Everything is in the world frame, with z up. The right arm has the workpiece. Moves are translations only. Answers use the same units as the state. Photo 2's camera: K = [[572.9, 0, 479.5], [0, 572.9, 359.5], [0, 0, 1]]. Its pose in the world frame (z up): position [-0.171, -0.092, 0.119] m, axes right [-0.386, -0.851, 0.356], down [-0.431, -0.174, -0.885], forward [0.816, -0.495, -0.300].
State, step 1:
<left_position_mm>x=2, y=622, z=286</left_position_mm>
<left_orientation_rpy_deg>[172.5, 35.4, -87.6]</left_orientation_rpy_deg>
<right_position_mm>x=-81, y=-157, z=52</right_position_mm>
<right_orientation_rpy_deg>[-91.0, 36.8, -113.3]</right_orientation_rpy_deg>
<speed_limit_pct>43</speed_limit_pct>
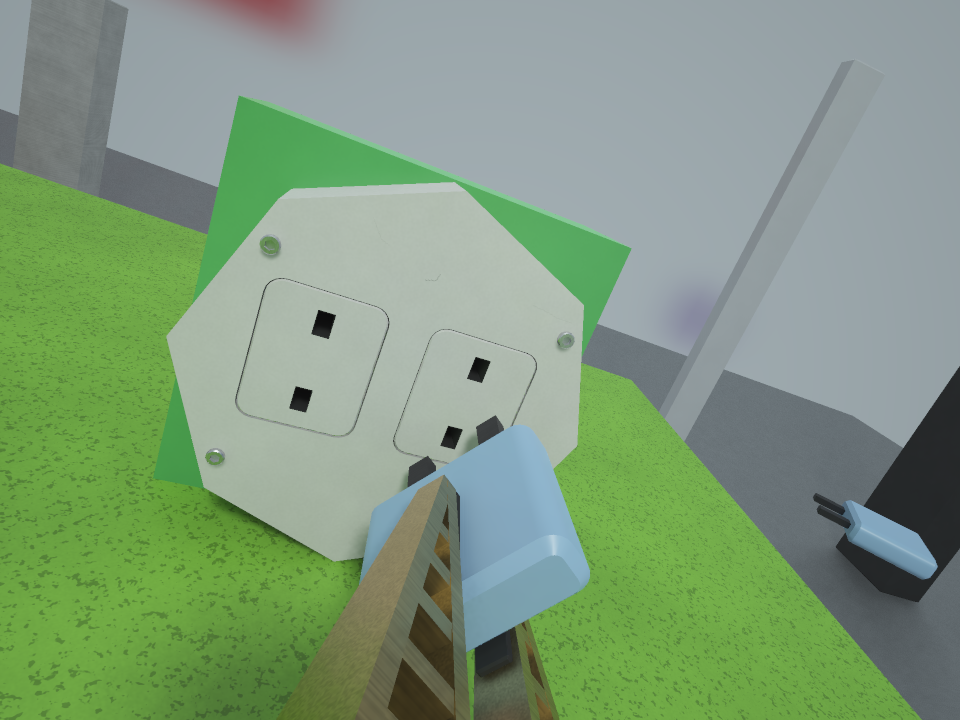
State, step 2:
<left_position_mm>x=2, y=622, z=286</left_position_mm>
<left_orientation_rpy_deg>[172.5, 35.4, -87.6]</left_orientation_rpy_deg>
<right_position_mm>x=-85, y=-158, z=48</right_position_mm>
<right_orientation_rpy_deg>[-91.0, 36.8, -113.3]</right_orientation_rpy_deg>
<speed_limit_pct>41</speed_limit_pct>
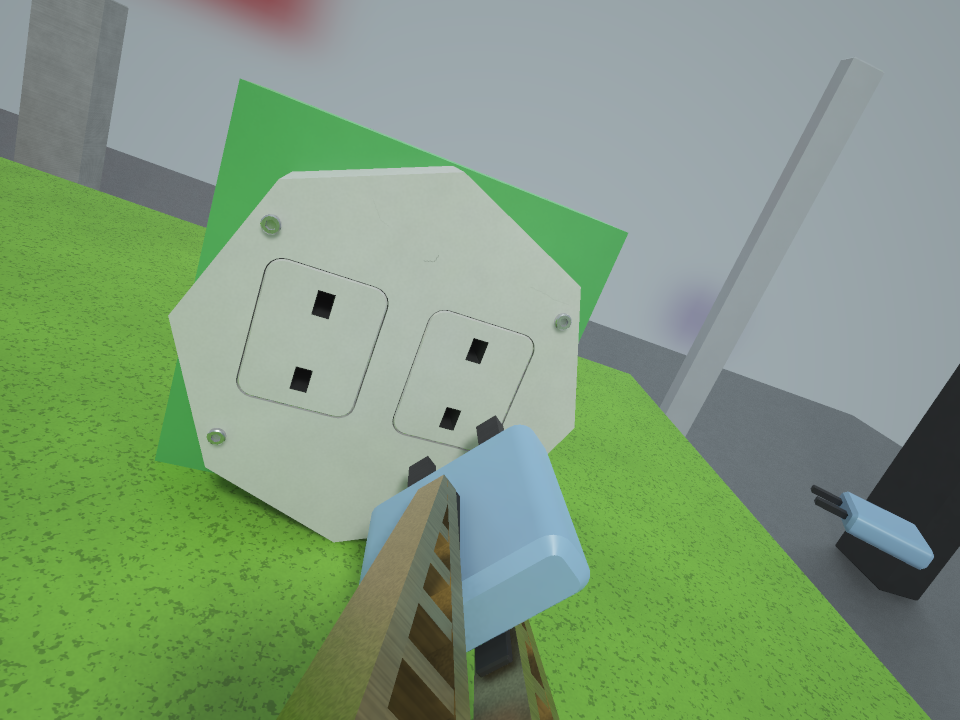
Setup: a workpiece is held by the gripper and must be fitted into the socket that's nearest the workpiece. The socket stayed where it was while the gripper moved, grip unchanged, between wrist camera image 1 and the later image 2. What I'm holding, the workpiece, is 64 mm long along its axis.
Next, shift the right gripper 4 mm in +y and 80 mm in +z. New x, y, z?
x=-85, y=-154, z=128
